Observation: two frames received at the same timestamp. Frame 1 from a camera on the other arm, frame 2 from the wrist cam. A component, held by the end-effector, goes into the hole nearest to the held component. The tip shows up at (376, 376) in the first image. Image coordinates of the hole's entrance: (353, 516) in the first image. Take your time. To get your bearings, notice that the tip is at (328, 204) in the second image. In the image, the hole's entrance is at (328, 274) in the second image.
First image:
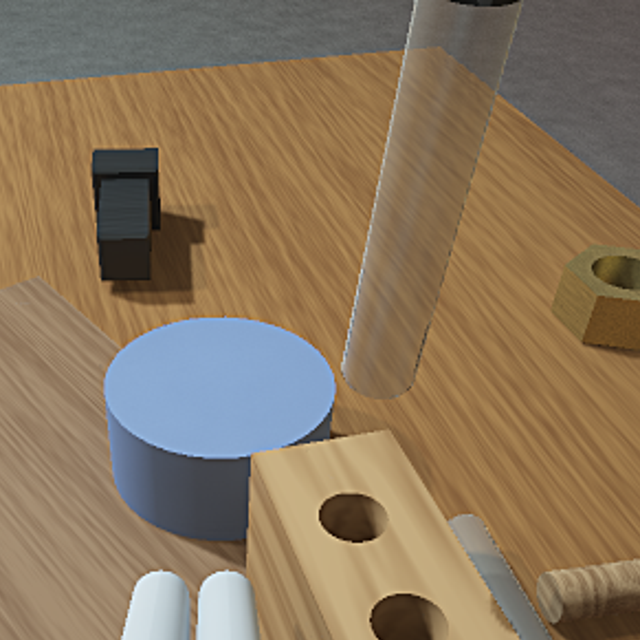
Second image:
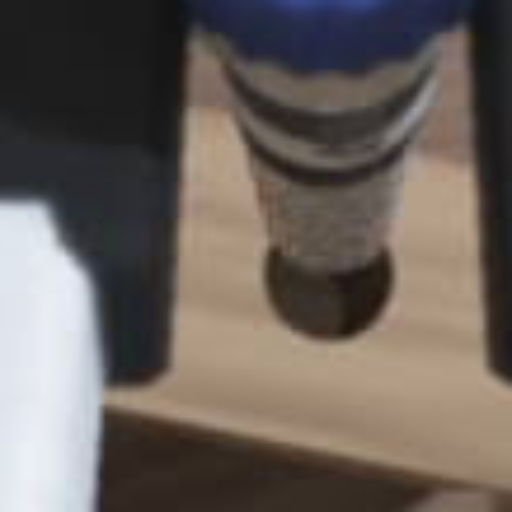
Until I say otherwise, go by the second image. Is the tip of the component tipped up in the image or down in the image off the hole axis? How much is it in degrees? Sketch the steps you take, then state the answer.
Tip at (328, 204)
50 mm back along its center line: (328, 99)
If it were straight, that would be at (412, 99)
The difference has a component of 0.3 px down in the image
At about 17.41 px/mm, that's 0.3 / 17.41 = 0.0 mm
Its rear end leans asin(0.0 / 50) = 0° that way
Answer: 0 deg

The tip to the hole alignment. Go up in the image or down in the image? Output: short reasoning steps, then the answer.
Tip at (328, 204), hole at (328, 274)
Gap along the axis ≈ 33.4 mm
Pushed straight in, it lands at (294, 247)
Its miss has a component of 26.2 px up in the image
Scale that way ≈ 10.88 px/mm
Offset = 26.2 / 10.88 = 2.4 mm
Answer: Down

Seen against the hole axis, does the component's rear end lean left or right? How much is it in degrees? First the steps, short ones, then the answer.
Tip at (328, 204)
50 mm back along its center line: (328, 99)
If it were straight, that would be at (412, 99)
The difference has a component of 82.9 px left
At about 17.35 px/mm, that's 82.9 / 17.35 = 4.8 mm
Its rear end leans asin(4.8 / 50) = 6° that way, so its tip points right
Answer: Left, 6 deg

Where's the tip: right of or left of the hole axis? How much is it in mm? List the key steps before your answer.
Tip at (328, 204), hole at (328, 274)
Gap along the axis ≈ 33.4 mm
Pushed straight in, it lands at (294, 247)
Its miss has a component of 34.0 px left
Scale that way ≈ 10.58 px/mm
Offset = 34.0 / 10.58 = 3.2 mm
Answer: Left, 3.2 mm
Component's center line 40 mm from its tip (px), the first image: (442, 108)
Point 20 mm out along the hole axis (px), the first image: (367, 429)
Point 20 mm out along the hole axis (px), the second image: (351, 252)
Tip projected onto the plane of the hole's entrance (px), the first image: (351, 533)
